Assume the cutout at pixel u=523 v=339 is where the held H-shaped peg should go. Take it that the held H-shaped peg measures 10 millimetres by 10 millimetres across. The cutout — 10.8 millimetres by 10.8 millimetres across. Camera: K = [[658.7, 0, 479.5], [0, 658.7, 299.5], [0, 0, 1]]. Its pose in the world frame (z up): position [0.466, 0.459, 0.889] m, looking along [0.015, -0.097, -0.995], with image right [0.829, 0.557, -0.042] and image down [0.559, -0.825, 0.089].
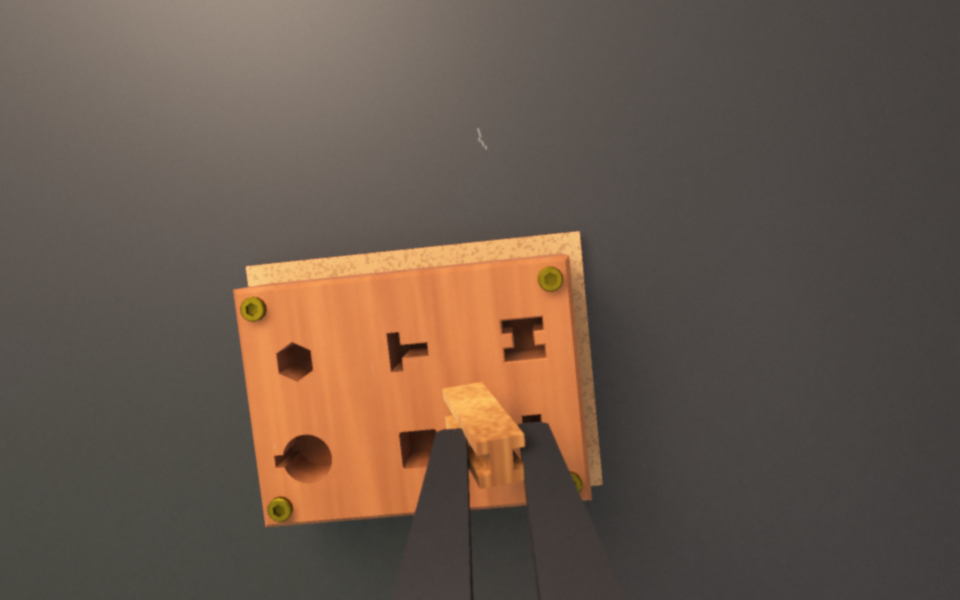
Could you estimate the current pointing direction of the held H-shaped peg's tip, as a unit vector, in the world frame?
[-0.32, -0.06, -0.95]
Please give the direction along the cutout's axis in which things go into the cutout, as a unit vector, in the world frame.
[0.00, 0.00, -1.00]
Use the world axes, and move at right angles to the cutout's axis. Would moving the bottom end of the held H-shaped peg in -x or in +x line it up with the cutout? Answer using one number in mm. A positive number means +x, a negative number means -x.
4
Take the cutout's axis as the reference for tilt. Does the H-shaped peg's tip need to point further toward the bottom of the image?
Yes
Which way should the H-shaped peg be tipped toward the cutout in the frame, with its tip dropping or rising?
dropping
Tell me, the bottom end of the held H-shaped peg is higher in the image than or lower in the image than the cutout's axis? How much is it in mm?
lower, 15 mm
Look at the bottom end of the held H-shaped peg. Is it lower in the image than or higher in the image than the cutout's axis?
lower
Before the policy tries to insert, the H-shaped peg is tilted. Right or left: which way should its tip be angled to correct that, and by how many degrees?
Right, 17 degrees
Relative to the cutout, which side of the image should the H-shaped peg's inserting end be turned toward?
Right
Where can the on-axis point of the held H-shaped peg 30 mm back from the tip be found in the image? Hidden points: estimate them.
(498, 457)
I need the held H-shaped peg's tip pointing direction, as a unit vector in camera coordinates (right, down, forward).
[-0.26, -0.21, 0.94]
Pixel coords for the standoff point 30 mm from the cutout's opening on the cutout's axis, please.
(527, 360)
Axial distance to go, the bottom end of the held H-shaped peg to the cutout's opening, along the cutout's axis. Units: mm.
Hard to tell when looking along the axis: probably 0 to 17 mm. A look from the side would help.
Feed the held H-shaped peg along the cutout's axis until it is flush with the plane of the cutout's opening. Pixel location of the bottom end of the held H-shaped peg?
(466, 395)
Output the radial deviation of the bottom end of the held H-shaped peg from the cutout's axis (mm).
21 mm
